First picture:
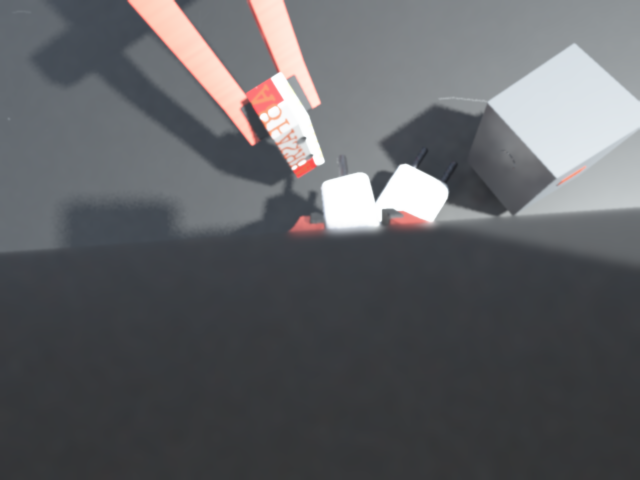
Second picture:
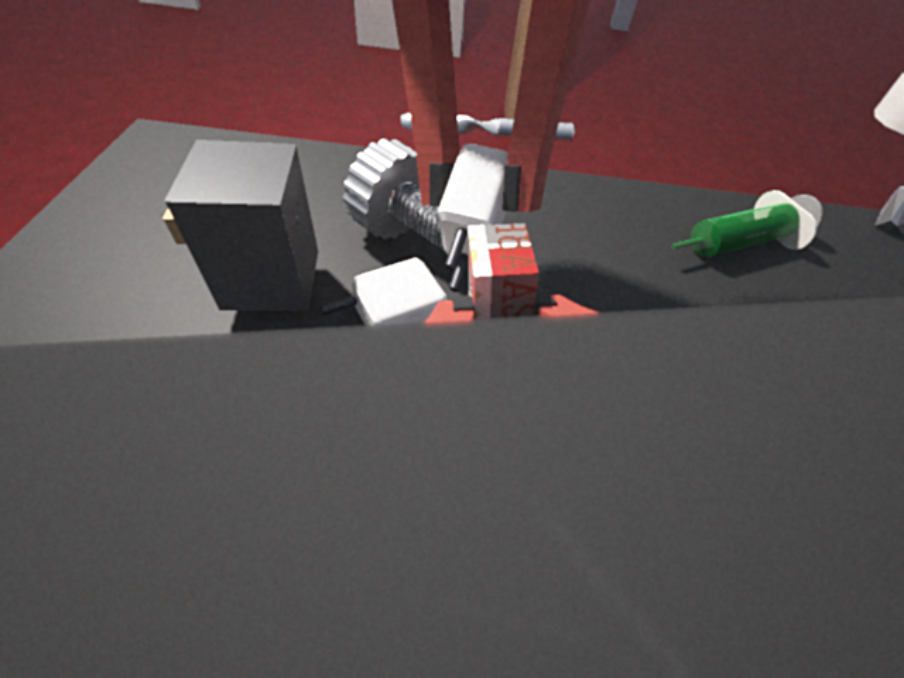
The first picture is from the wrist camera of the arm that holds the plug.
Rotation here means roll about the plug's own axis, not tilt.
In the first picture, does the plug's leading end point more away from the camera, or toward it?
Away
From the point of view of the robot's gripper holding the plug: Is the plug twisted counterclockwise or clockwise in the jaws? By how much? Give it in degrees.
Counterclockwise, 15.0°
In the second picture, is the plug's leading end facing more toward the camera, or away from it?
Toward
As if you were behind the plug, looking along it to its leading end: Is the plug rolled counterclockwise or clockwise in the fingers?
Counterclockwise
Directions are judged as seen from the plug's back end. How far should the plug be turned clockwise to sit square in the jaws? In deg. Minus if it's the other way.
15.0
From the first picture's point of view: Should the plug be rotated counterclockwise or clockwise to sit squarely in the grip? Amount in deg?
Clockwise, 15.0°
